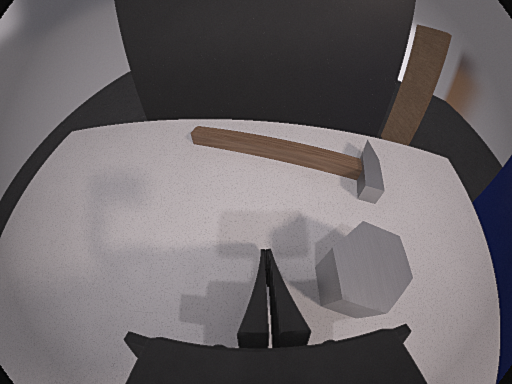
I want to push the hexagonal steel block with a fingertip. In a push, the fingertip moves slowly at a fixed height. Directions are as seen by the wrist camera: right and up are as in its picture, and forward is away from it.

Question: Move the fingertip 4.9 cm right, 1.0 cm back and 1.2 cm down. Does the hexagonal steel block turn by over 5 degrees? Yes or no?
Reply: No

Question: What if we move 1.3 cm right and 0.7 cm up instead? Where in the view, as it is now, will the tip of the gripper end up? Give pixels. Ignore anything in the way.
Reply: (283, 248)
